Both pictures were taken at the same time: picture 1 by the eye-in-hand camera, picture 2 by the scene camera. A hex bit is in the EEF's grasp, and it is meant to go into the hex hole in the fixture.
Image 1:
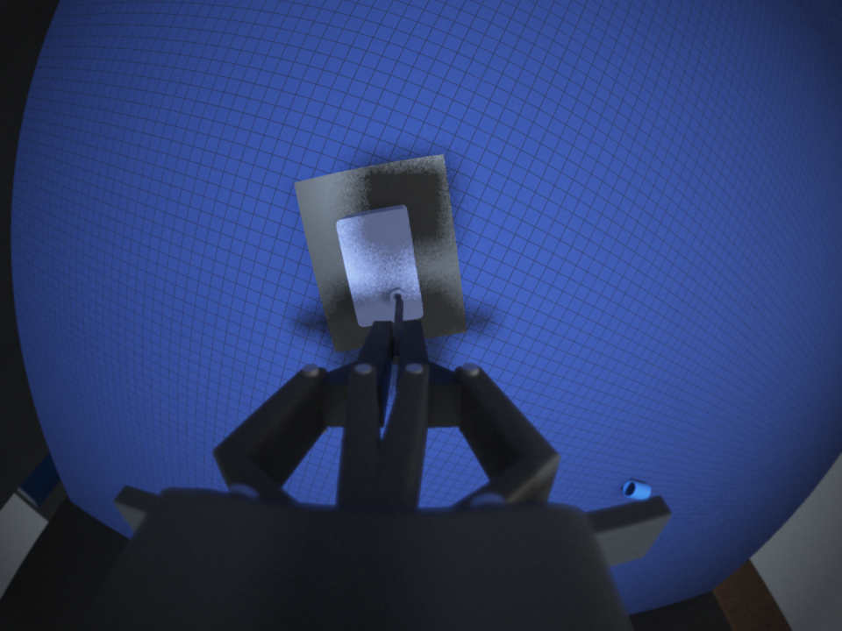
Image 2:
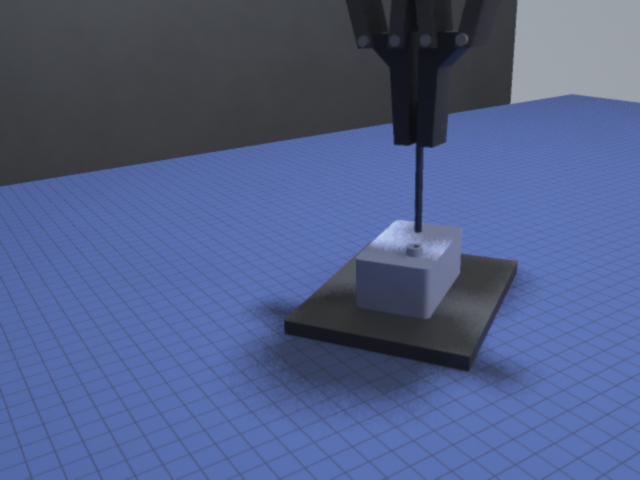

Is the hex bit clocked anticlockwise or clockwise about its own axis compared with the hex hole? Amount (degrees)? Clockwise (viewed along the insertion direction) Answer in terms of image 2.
Unclear from this view: somewhere between 30° clockwise and 3° anticlockwise. I'd look again from closer, or from another side.
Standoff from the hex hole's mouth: 7.3 mm
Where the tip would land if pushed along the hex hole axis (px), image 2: (417, 246)
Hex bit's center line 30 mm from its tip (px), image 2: (419, 167)
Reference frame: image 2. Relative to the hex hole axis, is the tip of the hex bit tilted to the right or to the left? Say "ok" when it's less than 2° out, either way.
ok
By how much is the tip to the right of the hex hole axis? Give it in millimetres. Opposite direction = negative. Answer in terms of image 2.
1.3
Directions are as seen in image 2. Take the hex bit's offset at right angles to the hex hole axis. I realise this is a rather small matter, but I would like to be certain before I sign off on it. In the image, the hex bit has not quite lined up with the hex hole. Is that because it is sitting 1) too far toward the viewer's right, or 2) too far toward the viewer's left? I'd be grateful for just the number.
1
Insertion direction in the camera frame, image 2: [0.03, 0.94, 0.35]
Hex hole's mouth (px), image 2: (414, 246)
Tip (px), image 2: (417, 231)
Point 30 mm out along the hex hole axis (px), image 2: (416, 183)
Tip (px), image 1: (399, 301)
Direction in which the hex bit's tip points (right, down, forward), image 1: [-0.04, -0.38, 0.92]
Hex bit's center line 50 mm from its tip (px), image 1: (397, 348)
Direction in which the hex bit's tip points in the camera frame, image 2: [0.03, 0.94, 0.35]
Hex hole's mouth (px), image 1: (397, 297)
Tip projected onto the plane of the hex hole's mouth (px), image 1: (399, 296)
